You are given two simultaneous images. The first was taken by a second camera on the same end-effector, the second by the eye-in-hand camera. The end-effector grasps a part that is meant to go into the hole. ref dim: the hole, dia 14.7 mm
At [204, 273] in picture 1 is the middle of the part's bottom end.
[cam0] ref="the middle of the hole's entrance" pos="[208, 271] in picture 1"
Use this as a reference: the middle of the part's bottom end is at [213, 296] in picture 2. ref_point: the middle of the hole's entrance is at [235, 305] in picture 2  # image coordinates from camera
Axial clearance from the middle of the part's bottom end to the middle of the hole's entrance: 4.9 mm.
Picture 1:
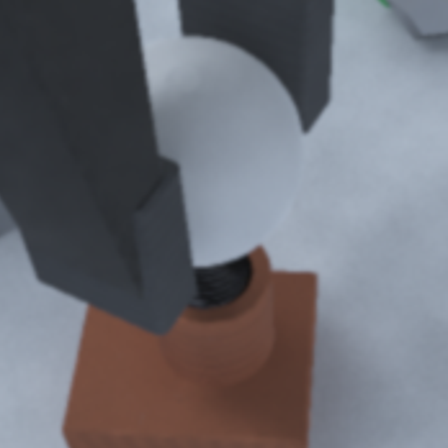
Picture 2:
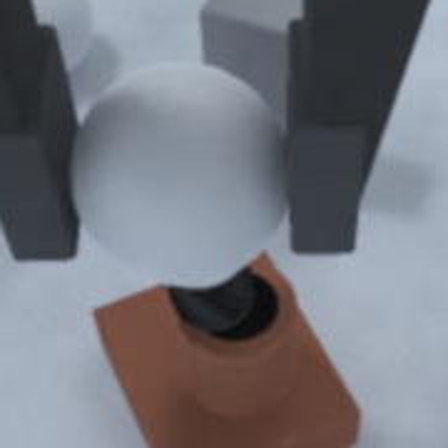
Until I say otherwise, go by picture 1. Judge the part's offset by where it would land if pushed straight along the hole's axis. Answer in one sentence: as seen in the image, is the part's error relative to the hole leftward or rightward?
Its error is leftward.
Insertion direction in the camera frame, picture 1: [0.01, 0.54, 0.84]
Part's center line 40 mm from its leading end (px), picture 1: [186, 113]
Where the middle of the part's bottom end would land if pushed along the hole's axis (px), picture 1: [206, 290]

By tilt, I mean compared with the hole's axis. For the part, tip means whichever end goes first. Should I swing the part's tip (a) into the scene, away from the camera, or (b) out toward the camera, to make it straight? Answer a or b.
b

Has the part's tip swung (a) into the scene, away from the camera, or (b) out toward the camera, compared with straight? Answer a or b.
a
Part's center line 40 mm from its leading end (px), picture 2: [171, 134]

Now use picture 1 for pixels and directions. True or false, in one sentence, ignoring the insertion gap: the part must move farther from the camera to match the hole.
True, it must move farther from the camera.

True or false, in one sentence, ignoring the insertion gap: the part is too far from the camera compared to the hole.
False, it is not too far from the camera.
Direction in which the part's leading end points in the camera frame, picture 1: [-0.01, 0.45, 0.89]
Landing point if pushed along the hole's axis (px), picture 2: [215, 313]
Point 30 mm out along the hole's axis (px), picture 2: [227, 185]
